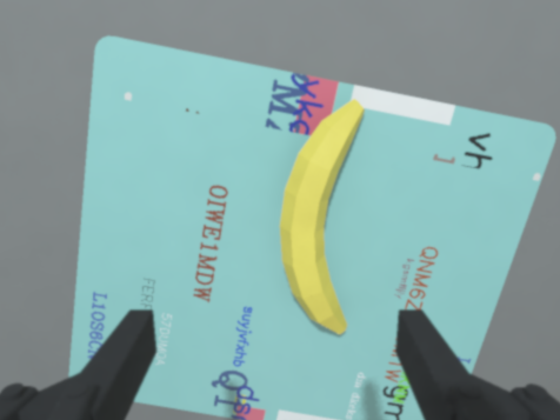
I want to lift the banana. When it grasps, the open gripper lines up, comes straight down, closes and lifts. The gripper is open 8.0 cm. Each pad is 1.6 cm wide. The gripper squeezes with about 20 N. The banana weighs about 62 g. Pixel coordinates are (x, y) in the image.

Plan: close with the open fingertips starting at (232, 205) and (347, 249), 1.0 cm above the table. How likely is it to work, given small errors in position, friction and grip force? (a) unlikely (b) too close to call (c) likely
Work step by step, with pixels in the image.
Way in: clear.
The fingers overlap it by 1.5 cm from their tips.
Width at the pads: 3.3 cm
Once gripped, the pads press on it about 5° from head-on.
Weight: about 62 g
Center of mass: (313, 226), 0.8 cm horizontally from the middle of where it's gripped
The pads can hold that.
Answer: c
